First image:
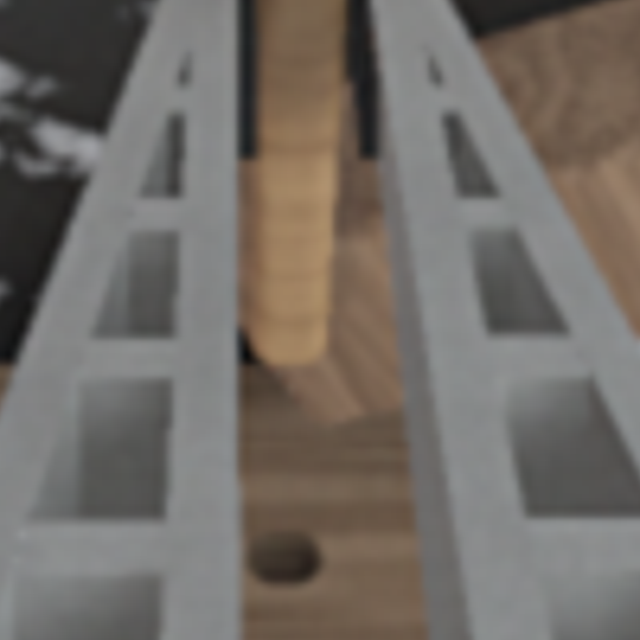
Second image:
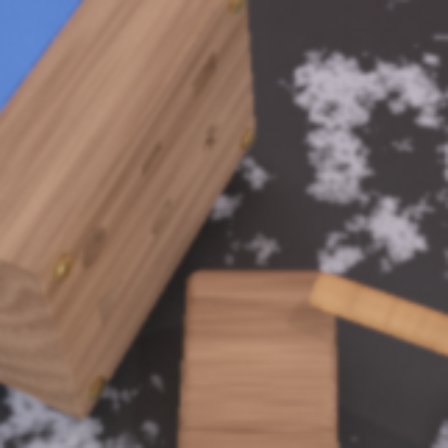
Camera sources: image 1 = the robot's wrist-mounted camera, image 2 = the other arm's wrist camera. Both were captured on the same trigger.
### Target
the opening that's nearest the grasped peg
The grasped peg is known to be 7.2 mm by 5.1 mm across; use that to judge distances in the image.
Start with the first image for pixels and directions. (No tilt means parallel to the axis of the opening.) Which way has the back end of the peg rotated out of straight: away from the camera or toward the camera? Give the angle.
Toward the camera, 5°
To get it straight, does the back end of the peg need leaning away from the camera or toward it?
Away from the camera
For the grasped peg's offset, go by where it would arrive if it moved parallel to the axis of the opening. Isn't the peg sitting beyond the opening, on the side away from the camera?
Yes
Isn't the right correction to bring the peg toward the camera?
Yes
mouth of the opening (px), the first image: x=284, y=557
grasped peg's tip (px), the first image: x=289, y=341
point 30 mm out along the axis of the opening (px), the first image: x=288, y=396
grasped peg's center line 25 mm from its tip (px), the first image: x=294, y=199
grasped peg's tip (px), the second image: x=317, y=288
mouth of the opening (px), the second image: x=161, y=216
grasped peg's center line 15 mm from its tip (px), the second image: x=387, y=313
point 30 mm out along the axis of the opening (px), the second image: x=295, y=271
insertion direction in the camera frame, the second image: [-0.90, -0.32, 0.30]
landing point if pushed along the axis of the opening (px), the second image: x=162, y=224
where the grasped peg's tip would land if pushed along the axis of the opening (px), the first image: x=283, y=531
